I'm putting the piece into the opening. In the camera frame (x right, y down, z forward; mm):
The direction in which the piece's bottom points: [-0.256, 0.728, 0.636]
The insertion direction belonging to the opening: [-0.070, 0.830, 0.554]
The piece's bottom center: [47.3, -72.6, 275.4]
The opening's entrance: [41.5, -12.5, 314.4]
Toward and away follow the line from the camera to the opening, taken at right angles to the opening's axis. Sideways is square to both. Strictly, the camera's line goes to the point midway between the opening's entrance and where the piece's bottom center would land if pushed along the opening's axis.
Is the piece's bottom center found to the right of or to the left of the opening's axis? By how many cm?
0.06 cm right
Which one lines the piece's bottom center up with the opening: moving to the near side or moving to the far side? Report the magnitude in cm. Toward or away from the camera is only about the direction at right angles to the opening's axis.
0.10 cm to the near side
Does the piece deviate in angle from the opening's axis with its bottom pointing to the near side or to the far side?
far side
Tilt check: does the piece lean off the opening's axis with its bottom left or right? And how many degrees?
12.0 degrees left
